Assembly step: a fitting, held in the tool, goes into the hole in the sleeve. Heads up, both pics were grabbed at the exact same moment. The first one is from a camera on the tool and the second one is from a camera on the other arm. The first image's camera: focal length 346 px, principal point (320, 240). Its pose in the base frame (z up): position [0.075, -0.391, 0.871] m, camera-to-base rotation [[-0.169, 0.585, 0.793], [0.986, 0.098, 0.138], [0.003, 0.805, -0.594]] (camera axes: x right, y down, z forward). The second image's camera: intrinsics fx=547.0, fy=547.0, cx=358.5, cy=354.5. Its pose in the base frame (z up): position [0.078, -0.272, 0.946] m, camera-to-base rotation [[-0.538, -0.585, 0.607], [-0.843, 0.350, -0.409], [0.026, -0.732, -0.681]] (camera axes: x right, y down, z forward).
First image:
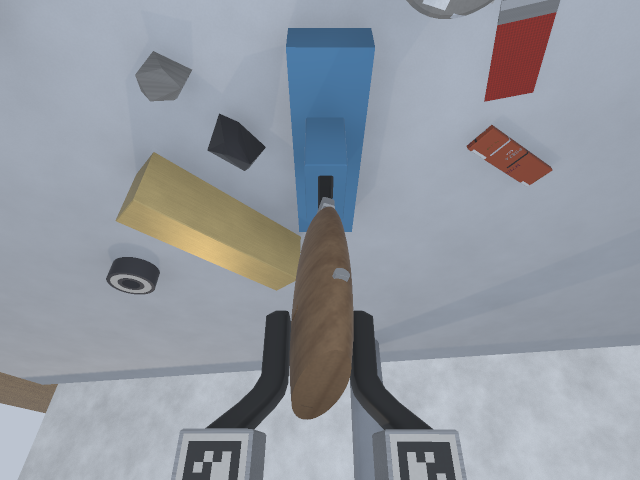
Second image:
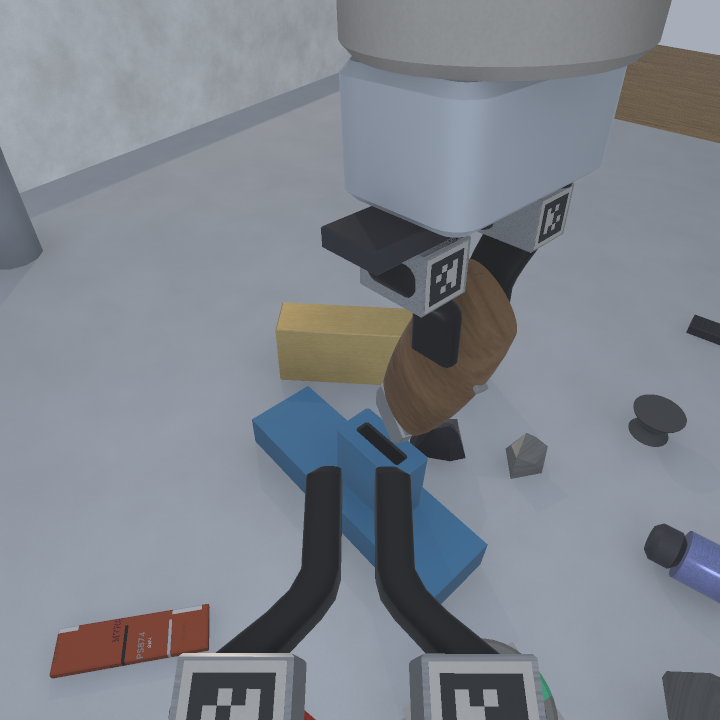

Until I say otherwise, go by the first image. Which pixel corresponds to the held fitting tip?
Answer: (320, 215)

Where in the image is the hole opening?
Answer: (325, 195)

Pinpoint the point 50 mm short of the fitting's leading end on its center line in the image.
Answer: (320, 280)

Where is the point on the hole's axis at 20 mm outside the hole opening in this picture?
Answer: (325, 226)

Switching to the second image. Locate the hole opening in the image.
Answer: (381, 442)

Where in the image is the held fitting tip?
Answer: (387, 421)

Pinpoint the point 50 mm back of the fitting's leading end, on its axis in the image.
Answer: (432, 366)

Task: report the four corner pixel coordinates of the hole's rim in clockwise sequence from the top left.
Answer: (357, 429), (367, 423), (405, 456), (396, 463)

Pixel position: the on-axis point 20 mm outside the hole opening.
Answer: (383, 413)

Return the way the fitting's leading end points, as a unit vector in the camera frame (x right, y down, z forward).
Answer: [-0.28, 0.49, 0.83]

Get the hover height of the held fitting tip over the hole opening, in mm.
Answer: 13.2 mm

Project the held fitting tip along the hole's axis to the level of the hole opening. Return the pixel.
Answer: (385, 440)

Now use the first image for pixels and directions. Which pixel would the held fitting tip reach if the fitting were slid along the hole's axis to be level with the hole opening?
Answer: (320, 195)

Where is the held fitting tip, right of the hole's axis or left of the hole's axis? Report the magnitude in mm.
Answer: Left, 2.5 mm

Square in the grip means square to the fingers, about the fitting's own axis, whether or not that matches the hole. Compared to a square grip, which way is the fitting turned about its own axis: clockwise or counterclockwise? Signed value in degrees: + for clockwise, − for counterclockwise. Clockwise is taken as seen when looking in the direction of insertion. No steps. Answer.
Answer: +18

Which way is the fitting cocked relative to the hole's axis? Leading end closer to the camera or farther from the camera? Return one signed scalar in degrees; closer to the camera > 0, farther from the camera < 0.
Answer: -22

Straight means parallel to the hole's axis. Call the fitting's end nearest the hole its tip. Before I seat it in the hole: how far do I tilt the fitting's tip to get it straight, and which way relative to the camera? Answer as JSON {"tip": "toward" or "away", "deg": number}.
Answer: {"tip": "toward", "deg": 22}

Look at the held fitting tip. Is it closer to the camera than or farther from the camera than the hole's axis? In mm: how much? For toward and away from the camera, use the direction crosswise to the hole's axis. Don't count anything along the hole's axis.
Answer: Closer, 0.1 mm

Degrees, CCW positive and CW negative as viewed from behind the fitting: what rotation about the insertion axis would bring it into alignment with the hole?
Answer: 18°

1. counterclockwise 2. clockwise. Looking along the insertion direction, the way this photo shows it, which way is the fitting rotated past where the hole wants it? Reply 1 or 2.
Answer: 2

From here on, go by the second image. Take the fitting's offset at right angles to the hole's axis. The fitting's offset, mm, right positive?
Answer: 1.8 mm

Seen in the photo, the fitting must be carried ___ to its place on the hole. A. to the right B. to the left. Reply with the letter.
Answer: B

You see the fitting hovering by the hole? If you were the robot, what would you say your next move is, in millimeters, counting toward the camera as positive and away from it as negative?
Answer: +1.8 mm

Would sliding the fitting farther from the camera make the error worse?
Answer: Yes
